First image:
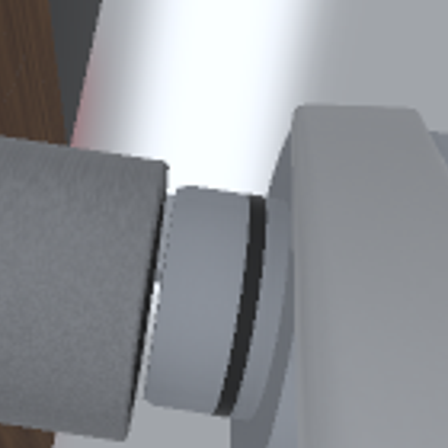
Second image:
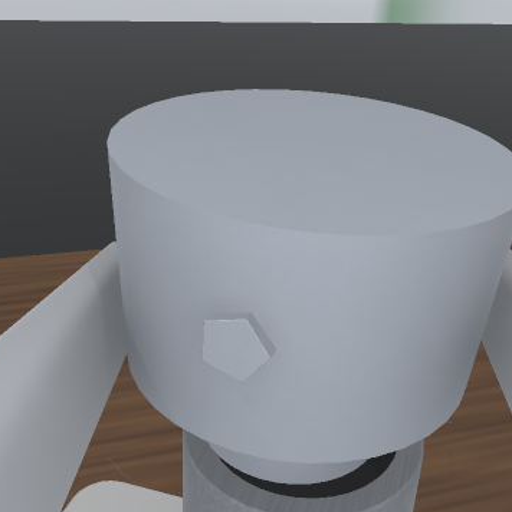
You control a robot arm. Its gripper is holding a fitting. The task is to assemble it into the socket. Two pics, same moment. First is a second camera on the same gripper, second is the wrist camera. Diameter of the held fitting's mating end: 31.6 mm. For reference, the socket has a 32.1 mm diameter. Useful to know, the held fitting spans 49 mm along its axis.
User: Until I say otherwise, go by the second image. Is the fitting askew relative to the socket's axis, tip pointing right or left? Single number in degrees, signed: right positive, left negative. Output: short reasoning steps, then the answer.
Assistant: Tip at (290, 418)
30 mm back along its center line: (307, 262)
If it were straight, that would be at (303, 263)
The difference has a component of 3.8 px right
At about 6.61 px/mm, that's 3.8 / 6.61 = 0.6 mm
Its tail end leans asin(0.6 / 30) = 1° that way, so its tip points left
Answer: -1

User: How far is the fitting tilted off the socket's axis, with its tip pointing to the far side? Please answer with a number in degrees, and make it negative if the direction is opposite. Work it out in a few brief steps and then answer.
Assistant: Tip at (290, 418)
30 mm back along its center line: (307, 262)
If it were straight, that would be at (303, 263)
The difference has a component of 1.2 px to the far side
At about 3.14 px/mm, that's 1.2 / 3.14 = 0.4 mm
Its tail end leans asin(0.4 / 30) = 1° that way, so its tip points to the near side
Answer: -1

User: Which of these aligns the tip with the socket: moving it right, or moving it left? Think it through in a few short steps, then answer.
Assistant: Tip at (290, 418), socket at (304, 426)
Gap along the axis ≈ 1.5 mm
Pushed straight in, it lands at (290, 425)
Its miss has a component of 13.8 px left
Scale that way ≈ 5.89 px/mm
Offset = 13.8 / 5.89 = 2.3 mm
Answer: right

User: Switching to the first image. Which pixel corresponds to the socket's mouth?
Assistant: (147, 302)

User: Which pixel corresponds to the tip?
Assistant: (159, 293)

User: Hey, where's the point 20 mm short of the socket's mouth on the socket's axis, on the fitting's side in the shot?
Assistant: (284, 323)

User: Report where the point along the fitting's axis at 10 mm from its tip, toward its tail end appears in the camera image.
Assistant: (228, 304)

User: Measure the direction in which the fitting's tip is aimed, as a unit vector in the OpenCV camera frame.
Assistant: [-0.99, -0.16, -0.01]

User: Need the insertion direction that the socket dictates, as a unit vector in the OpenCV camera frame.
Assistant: [-0.99, -0.15, 0.01]

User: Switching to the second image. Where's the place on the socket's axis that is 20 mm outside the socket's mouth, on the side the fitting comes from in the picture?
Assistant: (313, 328)

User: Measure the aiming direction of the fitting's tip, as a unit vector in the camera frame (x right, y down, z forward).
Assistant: [-0.09, 0.90, 0.43]

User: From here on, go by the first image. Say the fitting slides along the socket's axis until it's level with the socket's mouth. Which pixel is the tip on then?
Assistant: (149, 292)
